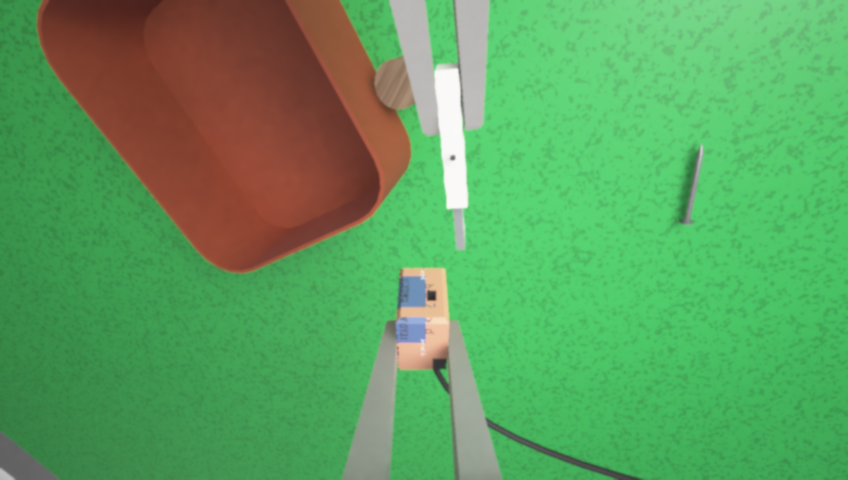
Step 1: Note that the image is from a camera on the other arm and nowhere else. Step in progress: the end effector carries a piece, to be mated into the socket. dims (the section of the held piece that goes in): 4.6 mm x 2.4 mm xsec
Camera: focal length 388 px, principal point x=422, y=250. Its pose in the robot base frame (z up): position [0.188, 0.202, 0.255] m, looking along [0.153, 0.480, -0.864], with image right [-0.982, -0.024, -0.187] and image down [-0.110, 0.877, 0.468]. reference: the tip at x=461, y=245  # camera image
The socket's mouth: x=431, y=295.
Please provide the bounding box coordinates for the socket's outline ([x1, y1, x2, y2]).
[427, 290, 436, 301]

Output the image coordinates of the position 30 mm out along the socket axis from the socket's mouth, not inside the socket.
x=433, y=215

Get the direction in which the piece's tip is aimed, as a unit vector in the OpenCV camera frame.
[0.12, 0.81, 0.58]

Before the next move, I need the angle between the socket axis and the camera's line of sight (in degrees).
48°

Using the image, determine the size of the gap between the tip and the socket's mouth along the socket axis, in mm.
22.0 mm

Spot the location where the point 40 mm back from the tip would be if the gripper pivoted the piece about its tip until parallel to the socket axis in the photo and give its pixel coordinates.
x=471, y=99

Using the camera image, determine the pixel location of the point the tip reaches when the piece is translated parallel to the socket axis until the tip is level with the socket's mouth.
x=456, y=301

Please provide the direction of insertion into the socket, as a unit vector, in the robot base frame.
[0.00, 0.99, -0.12]

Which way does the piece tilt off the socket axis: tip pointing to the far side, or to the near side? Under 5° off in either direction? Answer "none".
none

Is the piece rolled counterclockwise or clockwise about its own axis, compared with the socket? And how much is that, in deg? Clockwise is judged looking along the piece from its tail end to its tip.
Clockwise, 6°

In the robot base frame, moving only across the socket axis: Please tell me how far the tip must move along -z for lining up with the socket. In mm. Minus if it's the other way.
1.4

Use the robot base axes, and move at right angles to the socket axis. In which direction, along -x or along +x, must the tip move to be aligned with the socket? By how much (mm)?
+x, 8.4 mm

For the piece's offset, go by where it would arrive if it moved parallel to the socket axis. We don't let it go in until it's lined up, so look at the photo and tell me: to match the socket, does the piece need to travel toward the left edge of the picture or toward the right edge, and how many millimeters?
Toward the left edge, 8.2 mm

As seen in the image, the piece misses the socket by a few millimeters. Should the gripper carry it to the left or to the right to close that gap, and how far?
To the left, 8.2 mm

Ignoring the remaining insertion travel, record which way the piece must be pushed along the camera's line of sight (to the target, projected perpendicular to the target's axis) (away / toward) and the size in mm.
Away, 2.4 mm

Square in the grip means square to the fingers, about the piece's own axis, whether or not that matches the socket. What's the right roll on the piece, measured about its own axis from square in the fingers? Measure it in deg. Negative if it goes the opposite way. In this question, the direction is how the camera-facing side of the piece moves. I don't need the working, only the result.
-6

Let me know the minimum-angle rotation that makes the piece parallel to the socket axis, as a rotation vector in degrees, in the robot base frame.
[2, -1, -7]
